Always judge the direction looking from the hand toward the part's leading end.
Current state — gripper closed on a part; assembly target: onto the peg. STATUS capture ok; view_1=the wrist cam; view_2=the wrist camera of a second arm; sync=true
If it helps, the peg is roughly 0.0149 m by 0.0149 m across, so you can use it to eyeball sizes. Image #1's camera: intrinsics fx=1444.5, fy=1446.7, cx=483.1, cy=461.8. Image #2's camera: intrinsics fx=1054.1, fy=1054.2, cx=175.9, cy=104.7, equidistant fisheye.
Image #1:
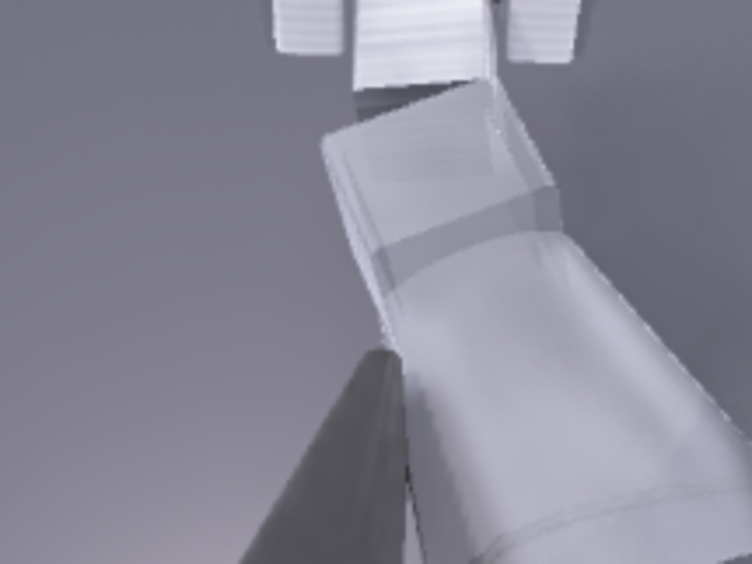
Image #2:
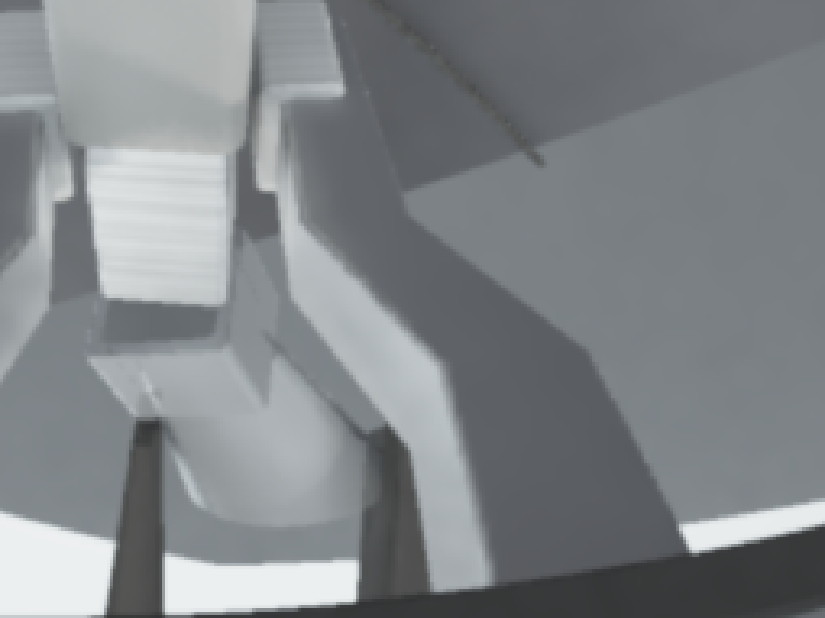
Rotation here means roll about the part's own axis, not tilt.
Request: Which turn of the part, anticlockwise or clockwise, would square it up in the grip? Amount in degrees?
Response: 6° clockwise
